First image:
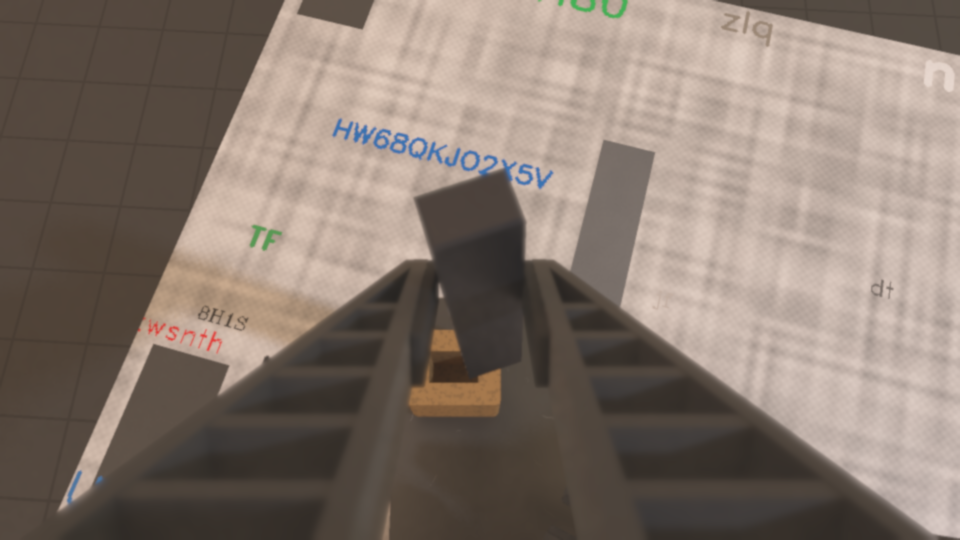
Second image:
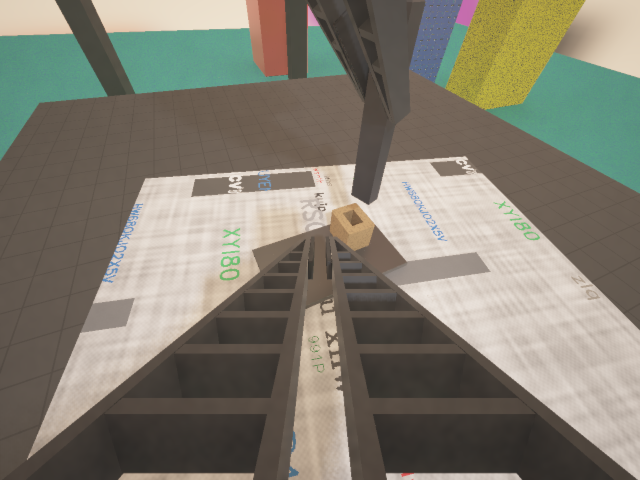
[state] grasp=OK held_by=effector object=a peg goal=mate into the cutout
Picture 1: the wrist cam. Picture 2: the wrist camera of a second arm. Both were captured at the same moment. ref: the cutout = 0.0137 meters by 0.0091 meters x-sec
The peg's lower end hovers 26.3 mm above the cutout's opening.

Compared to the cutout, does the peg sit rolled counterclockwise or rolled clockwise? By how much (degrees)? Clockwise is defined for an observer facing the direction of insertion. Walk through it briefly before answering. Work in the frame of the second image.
Across its leading end, its midline runs from (356, 193) to (372, 202)
Matched to the cutout, that would run from (358, 192) to (369, 203)
So it's rolled about 19° counterclockwise
So: 19° counterclockwise
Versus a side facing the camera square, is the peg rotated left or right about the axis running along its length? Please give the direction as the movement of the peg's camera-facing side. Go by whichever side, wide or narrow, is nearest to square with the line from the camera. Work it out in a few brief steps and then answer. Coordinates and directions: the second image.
Across its leading end, its midline runs from (356, 193) to (372, 202)
Square to the camera, that would run from (353, 196) to (374, 199)
So it's rolled about 32° left
So: Left
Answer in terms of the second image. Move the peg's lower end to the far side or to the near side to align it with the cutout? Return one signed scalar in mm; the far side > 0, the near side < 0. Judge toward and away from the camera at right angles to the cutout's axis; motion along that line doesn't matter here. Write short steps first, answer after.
The second image: leading end at (363, 197), cutout at (352, 217)
The first image: leading end at (489, 354), cutout at (453, 366)
Let g be the gap along the axis, d the offset away from the second image's camera, and s the offset to the right in the second image
s ≈ 4.2 mm
In the second image it looks 12.8 mm out along the axis: 0.72 g + 0.69 d - 0.01 s = 12.8
In the first image it looks 9.1 mm across the axis (right is positive): -0.65 d + 0.76 s = 9.1
Solving: g = 26.5 mm, d = -9.1 mm
So: +9.1
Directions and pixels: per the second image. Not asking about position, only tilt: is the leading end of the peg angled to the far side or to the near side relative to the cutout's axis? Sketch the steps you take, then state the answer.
Leading end at (363, 197)
50 mm back along its center line: (381, 108)
If it were straight, that would be at (383, 110)
The difference has a component of 1.7 px to the far side
At about 0.92 px/mm, that's 1.7 / 0.92 = 1.8 mm
Its top leans asin(1.8 / 50) = 2° that way, so its leading end points to the near side
So: Near side
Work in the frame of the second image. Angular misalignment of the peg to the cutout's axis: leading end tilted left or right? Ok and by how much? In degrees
1° right
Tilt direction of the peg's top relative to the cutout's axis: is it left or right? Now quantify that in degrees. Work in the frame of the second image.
1° left
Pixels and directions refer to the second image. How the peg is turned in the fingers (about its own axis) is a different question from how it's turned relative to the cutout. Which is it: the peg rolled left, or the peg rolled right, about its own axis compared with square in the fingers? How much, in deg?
19° right
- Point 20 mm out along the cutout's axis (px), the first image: (451, 350)
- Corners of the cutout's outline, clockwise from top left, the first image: (429, 350), (478, 350), (478, 383), (428, 383)
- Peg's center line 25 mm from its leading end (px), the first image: (486, 327)
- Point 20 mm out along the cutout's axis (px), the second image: (357, 195)
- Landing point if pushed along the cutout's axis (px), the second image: (357, 227)
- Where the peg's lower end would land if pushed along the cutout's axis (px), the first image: (488, 375)
